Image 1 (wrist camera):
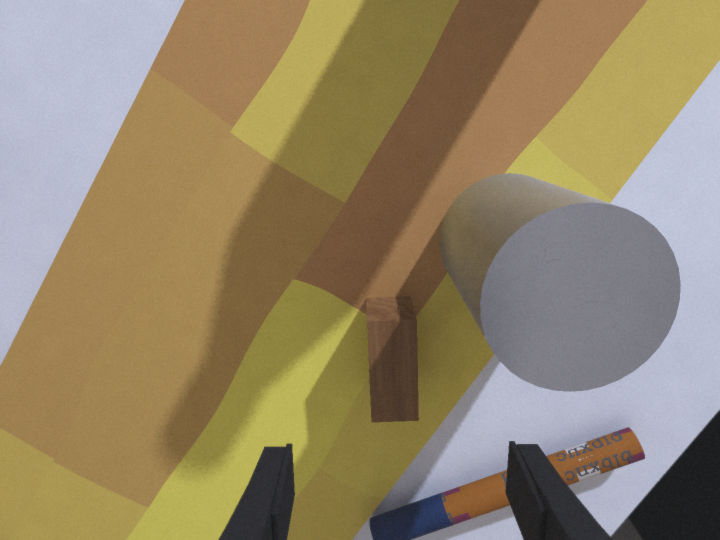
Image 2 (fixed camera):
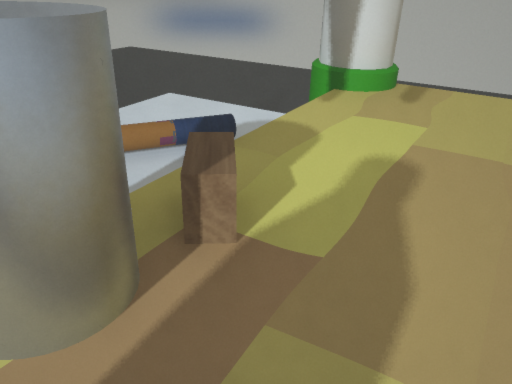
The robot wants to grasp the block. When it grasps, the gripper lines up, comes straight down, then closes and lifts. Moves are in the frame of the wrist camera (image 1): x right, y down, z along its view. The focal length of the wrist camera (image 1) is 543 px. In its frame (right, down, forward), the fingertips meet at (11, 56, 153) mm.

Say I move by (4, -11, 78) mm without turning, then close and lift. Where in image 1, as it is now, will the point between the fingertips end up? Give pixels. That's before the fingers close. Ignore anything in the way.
(395, 374)

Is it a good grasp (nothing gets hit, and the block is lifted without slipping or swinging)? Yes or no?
No

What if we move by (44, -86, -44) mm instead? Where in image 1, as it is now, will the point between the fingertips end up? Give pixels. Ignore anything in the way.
(635, 120)

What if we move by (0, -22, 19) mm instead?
(395, 376)
